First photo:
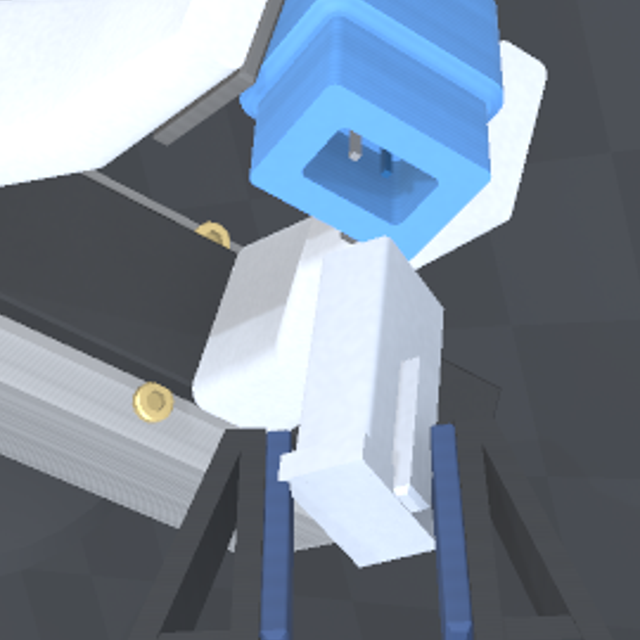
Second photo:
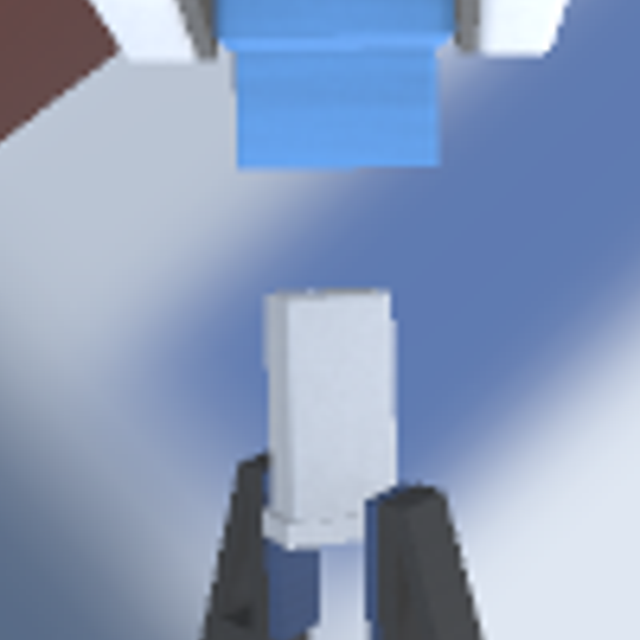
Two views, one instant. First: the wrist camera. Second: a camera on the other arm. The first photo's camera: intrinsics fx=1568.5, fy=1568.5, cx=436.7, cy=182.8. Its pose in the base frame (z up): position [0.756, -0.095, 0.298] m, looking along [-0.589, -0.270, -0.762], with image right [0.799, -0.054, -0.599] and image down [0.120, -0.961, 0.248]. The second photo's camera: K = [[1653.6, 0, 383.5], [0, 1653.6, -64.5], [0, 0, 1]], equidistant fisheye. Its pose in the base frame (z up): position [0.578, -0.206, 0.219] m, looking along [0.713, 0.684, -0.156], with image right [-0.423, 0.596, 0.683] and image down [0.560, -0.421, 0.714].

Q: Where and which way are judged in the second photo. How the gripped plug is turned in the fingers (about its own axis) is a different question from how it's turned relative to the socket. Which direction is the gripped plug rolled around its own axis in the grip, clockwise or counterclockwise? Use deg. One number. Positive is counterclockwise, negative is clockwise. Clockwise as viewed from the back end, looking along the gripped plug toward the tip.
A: 28
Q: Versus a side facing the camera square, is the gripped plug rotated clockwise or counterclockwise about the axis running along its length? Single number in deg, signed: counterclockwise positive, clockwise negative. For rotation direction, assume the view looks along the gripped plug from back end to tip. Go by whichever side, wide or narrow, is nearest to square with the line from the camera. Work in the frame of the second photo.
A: -22
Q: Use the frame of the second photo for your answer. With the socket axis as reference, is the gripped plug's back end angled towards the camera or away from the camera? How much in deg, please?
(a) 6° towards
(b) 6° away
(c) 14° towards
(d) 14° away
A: a
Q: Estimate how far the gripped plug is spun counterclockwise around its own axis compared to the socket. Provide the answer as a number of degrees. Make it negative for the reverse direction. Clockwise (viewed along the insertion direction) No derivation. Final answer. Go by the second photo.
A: -26
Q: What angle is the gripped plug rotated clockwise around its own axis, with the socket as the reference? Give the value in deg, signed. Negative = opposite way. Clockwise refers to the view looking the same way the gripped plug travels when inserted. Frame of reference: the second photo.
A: 26
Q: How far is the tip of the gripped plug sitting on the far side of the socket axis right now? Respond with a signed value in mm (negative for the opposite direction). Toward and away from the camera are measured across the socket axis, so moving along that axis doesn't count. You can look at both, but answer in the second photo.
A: 0.2
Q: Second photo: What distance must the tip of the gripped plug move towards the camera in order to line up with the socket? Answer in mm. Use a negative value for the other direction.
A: 0.2
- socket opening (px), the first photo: (370, 177)
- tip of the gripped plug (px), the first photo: (384, 281)
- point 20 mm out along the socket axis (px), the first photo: (366, 368)
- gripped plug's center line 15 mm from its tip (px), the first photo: (367, 452)
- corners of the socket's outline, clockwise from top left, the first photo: (342, 125), (442, 181), (397, 227), (298, 173)
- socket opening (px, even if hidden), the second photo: (341, 158)
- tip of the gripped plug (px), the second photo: (327, 292)
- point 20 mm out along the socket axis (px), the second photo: (347, 403)
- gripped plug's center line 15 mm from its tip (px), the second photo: (333, 475)
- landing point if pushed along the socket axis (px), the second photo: (324, 158)
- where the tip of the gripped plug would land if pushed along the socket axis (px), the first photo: (385, 185)
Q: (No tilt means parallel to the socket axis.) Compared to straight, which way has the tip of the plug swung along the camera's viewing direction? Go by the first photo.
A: Toward the camera
